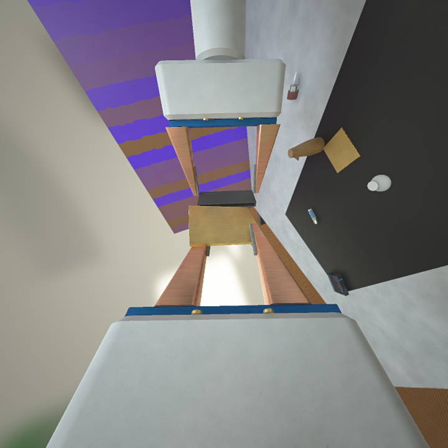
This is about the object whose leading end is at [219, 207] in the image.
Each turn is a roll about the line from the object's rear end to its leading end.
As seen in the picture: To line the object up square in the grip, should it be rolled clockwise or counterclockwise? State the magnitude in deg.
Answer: 11 deg counterclockwise
